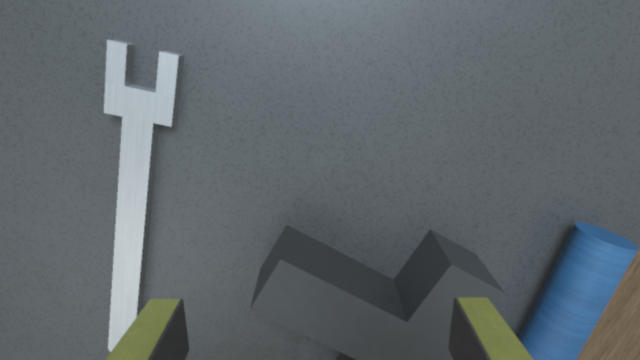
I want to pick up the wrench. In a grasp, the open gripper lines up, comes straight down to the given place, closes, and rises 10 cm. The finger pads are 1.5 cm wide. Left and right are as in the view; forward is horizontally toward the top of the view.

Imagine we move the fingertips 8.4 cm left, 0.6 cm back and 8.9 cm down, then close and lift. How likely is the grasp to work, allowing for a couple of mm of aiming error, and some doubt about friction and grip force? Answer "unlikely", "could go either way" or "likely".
unlikely

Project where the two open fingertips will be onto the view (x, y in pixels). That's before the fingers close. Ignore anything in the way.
[65, 209] and [209, 209]

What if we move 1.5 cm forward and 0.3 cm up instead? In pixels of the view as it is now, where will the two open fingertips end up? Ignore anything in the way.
[175, 279] and [462, 278]

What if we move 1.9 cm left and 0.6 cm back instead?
[117, 345] and [376, 344]
